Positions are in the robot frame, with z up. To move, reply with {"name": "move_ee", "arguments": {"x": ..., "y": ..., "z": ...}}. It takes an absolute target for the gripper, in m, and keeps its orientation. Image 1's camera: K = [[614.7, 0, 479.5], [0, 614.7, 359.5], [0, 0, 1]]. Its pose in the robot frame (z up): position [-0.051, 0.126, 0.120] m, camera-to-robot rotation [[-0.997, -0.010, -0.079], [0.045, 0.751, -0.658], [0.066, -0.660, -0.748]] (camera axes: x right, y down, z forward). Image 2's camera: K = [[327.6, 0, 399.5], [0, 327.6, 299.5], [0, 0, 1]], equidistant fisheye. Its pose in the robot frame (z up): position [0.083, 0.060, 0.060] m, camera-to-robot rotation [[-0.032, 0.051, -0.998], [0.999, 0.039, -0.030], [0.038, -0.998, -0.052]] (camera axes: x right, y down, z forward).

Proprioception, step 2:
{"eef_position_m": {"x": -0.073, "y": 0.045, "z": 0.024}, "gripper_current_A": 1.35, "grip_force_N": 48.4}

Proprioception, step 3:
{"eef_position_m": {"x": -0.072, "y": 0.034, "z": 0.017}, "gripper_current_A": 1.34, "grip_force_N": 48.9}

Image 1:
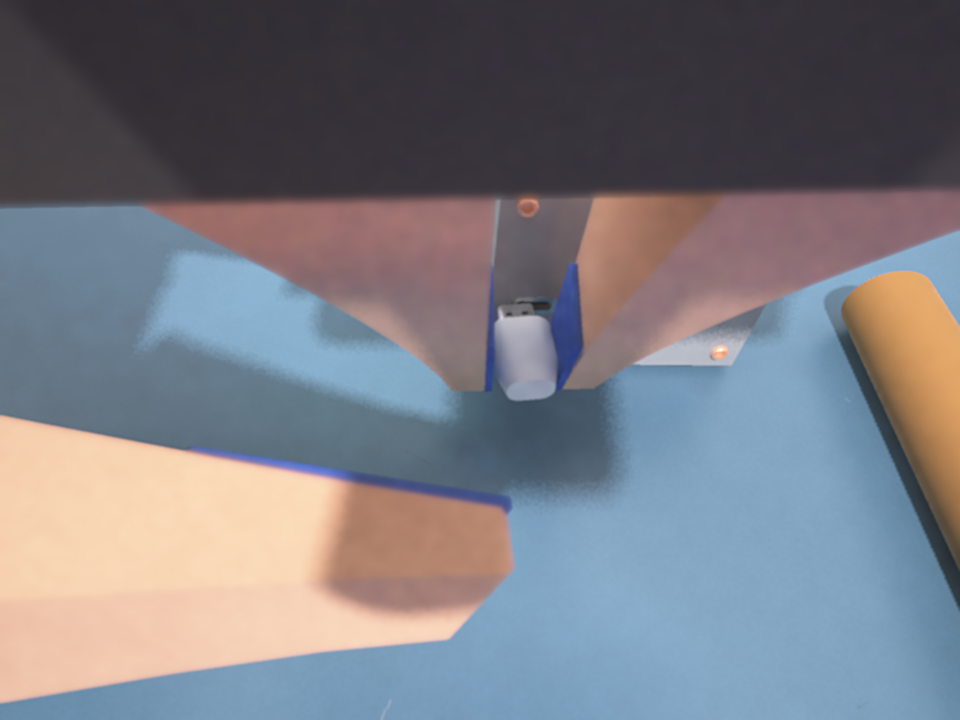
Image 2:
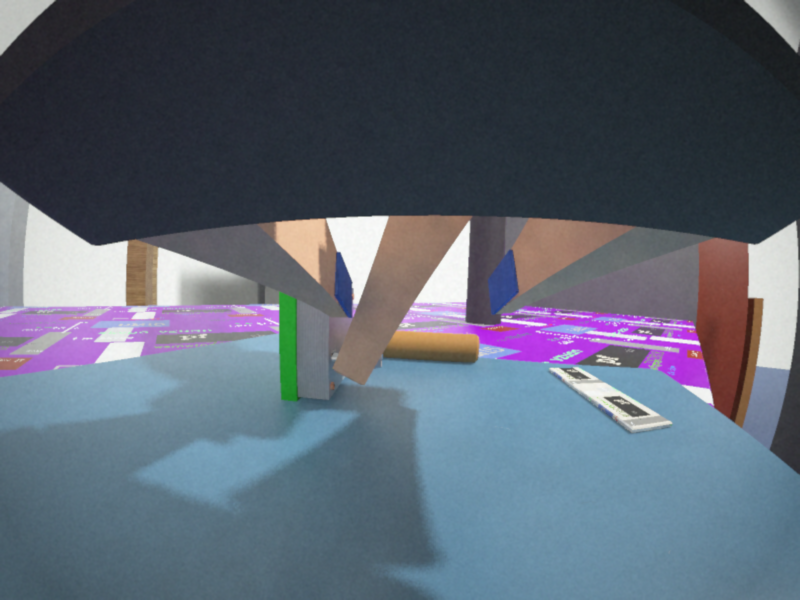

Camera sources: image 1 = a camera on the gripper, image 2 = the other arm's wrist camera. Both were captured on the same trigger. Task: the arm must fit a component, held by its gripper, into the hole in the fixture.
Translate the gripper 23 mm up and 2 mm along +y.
{"name": "move_ee", "arguments": {"x": -0.072, "y": 0.036, "z": 0.040}}

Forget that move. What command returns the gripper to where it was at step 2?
{"name": "move_ee", "arguments": {"x": -0.073, "y": 0.045, "z": 0.024}}
